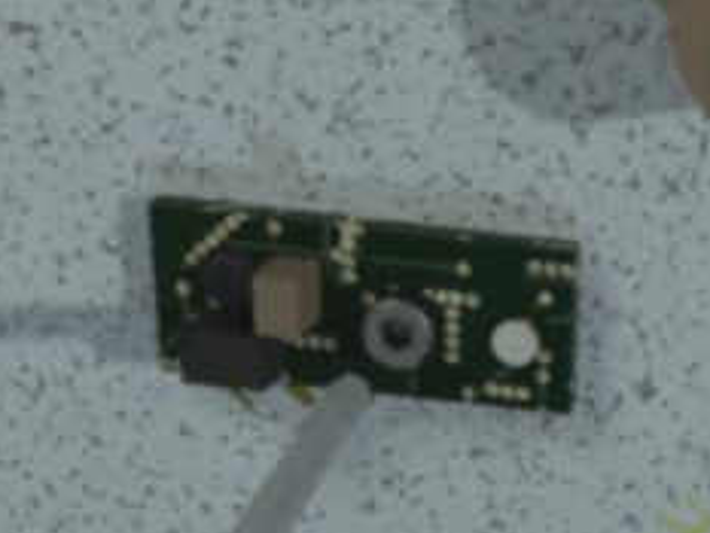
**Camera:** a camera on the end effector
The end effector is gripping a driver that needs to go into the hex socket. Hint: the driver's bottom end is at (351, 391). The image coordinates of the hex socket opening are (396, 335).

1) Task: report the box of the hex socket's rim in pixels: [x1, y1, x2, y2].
[379, 317, 413, 352]

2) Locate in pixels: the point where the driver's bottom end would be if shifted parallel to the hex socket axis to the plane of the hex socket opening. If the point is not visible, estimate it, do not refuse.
(408, 320)

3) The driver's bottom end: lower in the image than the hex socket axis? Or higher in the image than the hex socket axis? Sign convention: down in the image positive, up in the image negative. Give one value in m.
-0.002

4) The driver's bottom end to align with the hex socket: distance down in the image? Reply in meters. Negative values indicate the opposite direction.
+0.002

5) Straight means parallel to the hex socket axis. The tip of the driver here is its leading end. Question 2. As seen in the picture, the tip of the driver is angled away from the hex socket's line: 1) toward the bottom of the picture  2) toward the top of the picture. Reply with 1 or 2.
1

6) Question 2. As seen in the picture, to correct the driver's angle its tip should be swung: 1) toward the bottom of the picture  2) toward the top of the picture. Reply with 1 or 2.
2

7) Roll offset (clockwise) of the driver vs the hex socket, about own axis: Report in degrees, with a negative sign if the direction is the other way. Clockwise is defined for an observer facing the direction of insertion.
-6.6

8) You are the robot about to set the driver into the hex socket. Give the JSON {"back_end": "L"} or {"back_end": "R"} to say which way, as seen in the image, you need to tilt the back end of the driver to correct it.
{"back_end": "L"}

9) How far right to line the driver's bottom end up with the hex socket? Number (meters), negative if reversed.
-0.002

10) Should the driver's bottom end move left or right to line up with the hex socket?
left
